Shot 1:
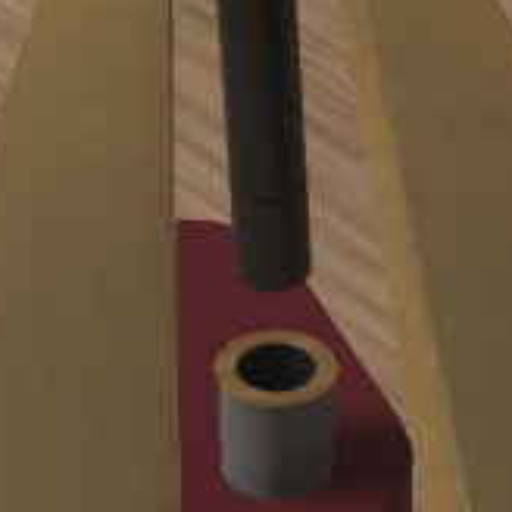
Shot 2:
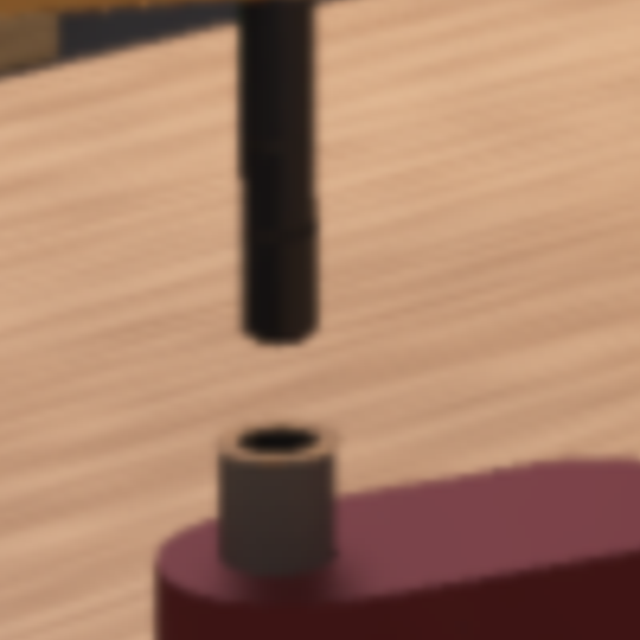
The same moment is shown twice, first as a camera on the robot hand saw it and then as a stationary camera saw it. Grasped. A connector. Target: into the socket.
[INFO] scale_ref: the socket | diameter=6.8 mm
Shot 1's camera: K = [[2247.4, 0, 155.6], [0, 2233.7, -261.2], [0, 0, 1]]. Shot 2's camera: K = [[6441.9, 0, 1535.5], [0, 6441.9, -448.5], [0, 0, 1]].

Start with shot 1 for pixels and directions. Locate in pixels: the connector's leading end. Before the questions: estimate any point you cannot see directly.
(274, 278)
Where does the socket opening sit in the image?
(276, 367)
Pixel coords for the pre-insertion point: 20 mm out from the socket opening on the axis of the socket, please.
(273, 160)
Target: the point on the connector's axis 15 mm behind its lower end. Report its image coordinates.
(264, 120)
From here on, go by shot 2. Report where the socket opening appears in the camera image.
(278, 441)
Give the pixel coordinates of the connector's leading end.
(280, 339)
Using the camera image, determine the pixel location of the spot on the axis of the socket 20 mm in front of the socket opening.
(277, 206)
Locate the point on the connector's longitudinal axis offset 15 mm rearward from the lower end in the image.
(278, 160)
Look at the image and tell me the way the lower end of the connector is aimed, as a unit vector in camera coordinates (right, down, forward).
[-0.02, 0.99, 0.16]
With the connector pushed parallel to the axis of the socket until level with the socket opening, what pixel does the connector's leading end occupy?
(280, 441)
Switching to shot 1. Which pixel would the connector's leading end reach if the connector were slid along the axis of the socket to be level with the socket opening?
(275, 366)
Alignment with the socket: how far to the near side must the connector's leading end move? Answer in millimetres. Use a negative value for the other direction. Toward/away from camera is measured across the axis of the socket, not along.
0.2
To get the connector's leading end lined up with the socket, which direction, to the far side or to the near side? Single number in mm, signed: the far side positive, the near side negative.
-0.2
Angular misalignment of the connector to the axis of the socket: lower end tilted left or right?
Right
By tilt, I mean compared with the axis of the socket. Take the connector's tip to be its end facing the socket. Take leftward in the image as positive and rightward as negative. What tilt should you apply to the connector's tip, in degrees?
2.4°
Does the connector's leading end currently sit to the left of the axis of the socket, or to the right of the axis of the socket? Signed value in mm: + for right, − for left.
0.0
